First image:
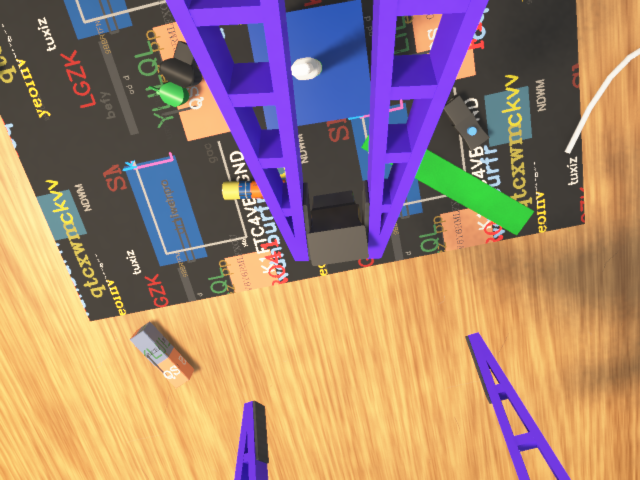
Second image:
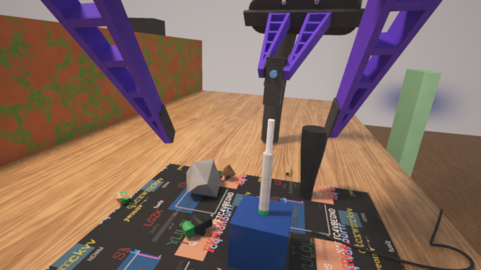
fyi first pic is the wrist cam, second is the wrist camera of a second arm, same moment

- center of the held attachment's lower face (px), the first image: [334, 208]
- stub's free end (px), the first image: [300, 69]
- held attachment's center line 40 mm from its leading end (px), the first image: [338, 245]
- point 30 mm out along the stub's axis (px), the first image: [294, 70]
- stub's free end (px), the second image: [271, 119]
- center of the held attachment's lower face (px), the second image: [271, 104]
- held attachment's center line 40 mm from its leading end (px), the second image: [276, 58]
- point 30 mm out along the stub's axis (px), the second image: [273, 92]
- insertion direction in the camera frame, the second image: [-0.05, 0.95, 0.32]
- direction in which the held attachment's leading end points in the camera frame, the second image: [-0.06, 0.94, 0.33]
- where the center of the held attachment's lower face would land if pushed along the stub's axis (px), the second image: [269, 133]
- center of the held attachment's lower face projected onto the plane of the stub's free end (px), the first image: [334, 190]
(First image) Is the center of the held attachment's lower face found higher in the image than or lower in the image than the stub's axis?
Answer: lower
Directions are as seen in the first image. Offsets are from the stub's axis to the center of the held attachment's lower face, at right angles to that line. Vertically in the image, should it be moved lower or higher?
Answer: Higher
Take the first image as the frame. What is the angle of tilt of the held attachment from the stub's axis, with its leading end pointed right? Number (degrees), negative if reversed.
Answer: -1
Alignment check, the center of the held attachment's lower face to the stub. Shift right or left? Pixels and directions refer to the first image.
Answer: left
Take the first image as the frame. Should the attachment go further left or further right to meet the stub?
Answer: left
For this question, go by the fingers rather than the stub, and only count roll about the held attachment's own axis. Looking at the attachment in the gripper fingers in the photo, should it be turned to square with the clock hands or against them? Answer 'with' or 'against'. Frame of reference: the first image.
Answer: with
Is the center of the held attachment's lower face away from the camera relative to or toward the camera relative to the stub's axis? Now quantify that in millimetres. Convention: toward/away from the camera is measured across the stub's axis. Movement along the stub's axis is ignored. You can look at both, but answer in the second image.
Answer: toward, 49.7 mm
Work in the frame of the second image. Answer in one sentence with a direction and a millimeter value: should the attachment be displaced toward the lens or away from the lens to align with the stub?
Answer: It should be displaced 49.7 mm away from the lens.
